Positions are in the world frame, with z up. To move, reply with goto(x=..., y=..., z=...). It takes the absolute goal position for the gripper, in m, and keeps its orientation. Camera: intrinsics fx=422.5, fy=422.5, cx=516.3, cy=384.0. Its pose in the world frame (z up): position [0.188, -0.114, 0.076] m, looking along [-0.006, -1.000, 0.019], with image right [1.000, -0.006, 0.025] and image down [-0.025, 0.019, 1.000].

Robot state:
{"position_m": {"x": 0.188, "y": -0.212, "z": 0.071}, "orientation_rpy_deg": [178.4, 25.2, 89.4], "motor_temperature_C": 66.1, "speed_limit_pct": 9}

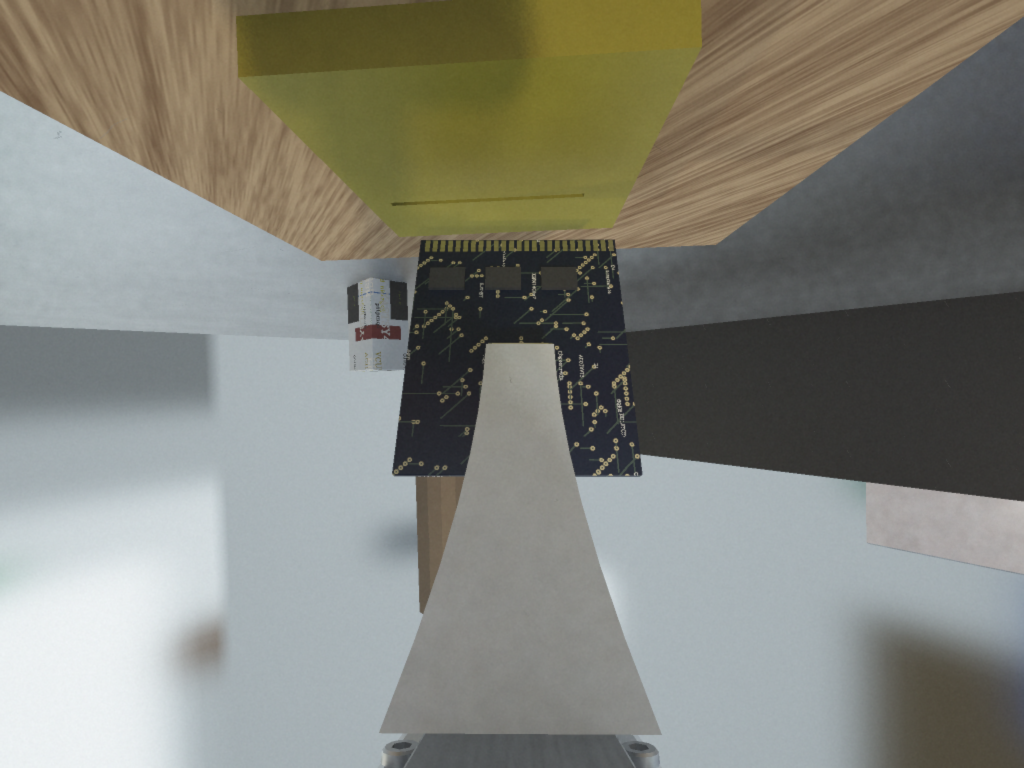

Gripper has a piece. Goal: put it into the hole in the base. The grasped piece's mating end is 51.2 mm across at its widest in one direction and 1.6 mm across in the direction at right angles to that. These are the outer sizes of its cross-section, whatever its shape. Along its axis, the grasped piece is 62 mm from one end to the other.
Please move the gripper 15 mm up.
goto(x=0.188, y=-0.212, z=0.086)
